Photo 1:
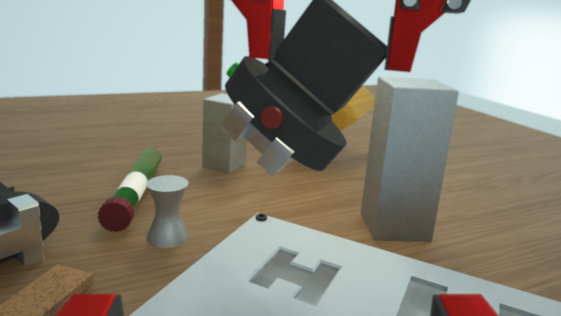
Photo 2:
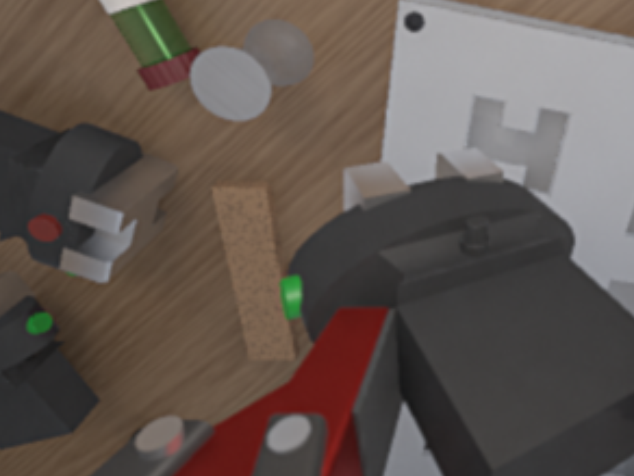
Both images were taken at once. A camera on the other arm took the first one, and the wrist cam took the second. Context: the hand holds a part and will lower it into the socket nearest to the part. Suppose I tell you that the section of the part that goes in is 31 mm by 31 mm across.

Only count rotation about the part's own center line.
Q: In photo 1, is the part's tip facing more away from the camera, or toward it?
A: away
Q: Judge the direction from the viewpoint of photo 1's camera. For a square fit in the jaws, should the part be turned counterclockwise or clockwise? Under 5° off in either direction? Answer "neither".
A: counterclockwise
